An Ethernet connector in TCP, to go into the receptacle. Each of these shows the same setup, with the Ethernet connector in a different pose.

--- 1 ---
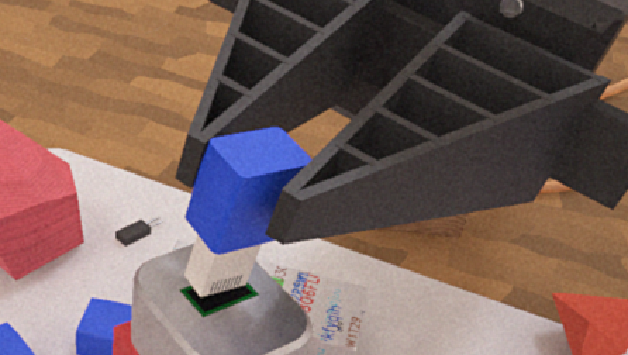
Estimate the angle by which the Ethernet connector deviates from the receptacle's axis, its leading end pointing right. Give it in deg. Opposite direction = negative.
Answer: -9

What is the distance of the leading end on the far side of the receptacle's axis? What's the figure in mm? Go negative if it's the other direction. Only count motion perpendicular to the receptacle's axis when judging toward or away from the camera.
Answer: +2

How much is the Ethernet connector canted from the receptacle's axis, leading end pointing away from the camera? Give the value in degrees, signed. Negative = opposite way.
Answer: +1

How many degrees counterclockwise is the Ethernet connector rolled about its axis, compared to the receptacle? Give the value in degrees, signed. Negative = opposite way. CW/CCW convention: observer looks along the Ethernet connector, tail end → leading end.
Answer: -1

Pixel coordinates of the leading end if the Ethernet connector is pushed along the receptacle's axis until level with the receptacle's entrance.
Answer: x=214, y=286

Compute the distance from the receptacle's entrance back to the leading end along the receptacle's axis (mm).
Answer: 2

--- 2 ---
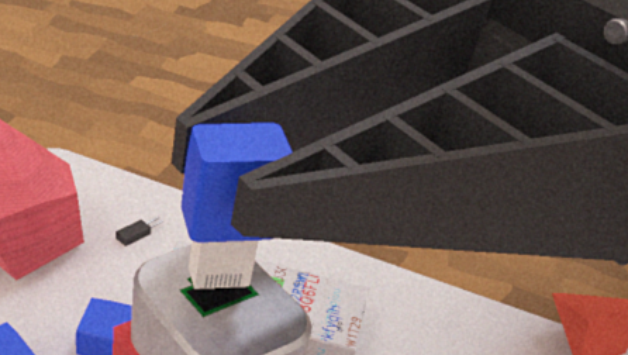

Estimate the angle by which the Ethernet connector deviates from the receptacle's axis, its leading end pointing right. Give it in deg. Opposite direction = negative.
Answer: -2

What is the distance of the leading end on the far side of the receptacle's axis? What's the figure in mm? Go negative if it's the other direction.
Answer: +1

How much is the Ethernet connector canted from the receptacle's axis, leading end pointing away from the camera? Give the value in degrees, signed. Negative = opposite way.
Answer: +1

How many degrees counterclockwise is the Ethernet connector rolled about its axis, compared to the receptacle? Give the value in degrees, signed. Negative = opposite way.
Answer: -22

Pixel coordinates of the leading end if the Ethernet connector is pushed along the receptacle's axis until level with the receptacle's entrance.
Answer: x=217, y=287

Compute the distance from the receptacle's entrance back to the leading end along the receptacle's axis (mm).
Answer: 3

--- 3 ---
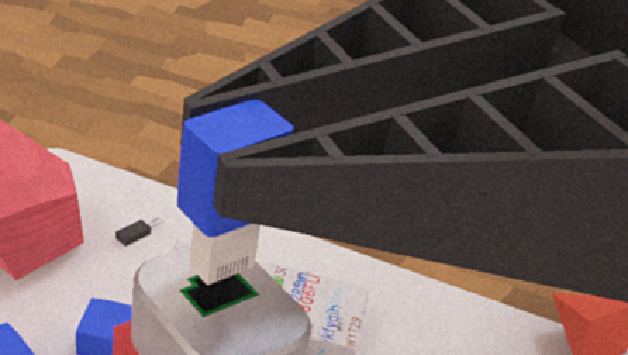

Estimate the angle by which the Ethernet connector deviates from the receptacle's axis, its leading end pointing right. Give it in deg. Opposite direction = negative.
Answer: 0

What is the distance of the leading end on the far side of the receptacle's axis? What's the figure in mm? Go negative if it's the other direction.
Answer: 0

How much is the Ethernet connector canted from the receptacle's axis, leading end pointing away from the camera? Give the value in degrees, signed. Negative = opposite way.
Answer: +1

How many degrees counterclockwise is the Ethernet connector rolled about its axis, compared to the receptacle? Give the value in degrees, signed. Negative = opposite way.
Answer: 0

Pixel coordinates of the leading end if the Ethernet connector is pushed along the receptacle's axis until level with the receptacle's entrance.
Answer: x=218, y=292

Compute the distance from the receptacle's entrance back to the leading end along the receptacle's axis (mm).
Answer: 7

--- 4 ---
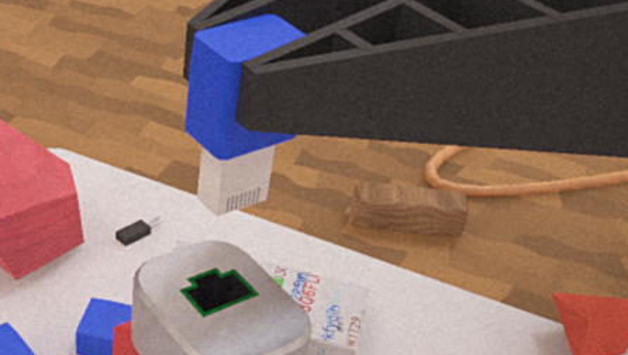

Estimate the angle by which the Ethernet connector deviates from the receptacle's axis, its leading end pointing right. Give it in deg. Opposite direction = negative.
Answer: 0

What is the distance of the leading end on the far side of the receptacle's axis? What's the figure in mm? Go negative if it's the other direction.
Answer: 0

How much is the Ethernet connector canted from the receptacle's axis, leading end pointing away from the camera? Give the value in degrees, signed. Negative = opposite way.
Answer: 0

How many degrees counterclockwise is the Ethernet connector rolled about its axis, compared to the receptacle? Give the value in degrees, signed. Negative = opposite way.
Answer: 0

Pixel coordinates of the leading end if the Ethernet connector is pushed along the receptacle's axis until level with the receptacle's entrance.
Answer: x=219, y=292

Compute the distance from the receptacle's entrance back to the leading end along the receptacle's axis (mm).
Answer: 25

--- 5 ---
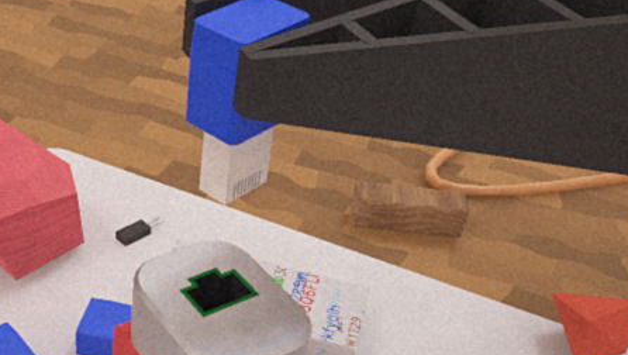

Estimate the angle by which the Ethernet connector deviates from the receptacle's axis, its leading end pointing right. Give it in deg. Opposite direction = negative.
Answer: +1

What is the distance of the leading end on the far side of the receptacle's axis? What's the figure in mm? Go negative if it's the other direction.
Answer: 0

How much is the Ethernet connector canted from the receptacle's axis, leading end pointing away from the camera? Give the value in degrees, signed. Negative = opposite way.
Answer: -1

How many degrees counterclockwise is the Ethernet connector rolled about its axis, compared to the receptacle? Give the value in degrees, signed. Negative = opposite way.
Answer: +12

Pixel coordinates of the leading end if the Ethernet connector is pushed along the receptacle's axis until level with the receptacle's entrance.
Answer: x=219, y=292

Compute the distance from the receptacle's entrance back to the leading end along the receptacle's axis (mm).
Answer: 28

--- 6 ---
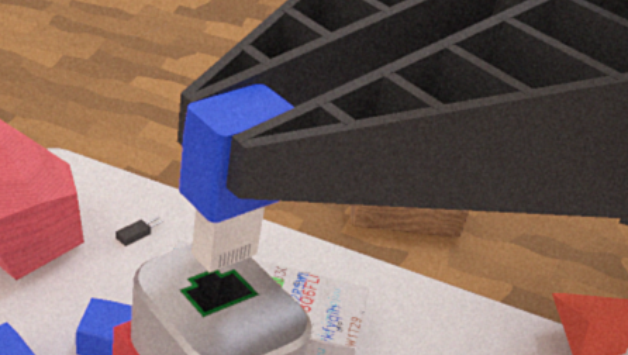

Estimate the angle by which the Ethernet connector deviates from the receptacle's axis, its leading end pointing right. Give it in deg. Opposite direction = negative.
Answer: 0

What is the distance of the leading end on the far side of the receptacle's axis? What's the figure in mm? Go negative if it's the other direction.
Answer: 0

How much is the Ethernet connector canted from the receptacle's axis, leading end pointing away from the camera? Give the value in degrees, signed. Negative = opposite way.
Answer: 0

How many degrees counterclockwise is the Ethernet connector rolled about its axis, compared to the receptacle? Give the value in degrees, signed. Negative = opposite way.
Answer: 0

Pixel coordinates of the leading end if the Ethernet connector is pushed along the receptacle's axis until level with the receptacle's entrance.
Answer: x=219, y=292

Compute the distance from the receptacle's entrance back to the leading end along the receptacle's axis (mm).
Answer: 11

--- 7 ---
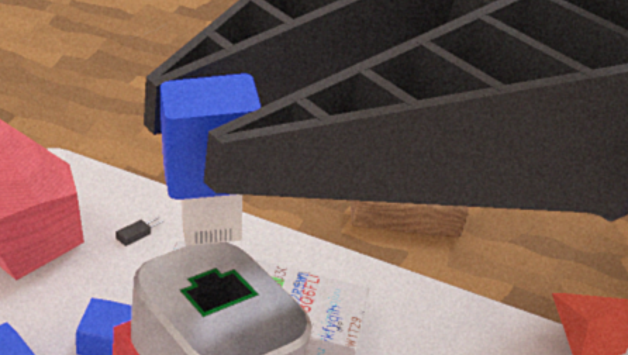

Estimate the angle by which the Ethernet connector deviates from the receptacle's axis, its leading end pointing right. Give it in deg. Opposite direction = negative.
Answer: +5

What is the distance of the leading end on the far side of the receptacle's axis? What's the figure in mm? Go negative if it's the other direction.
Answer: +6

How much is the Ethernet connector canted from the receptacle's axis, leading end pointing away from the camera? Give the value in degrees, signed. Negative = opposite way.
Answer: +5

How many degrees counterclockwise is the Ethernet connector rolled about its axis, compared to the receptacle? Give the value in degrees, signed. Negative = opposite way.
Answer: -27

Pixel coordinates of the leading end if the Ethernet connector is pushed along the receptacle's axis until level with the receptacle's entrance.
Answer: x=207, y=271

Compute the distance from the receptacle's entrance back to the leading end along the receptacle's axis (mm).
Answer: 11

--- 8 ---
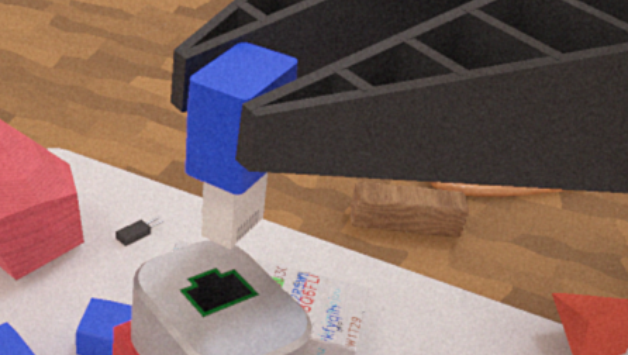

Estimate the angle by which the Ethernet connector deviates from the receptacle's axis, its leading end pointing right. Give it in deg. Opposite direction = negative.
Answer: +2

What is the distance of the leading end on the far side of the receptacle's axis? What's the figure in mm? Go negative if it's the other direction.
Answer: -3

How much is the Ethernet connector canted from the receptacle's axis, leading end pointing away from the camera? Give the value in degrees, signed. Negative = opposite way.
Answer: 0

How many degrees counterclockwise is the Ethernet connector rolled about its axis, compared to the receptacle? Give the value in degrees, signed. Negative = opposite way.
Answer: +22

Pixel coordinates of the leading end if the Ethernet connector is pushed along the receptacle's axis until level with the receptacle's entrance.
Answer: x=222, y=302

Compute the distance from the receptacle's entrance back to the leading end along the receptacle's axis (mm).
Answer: 20
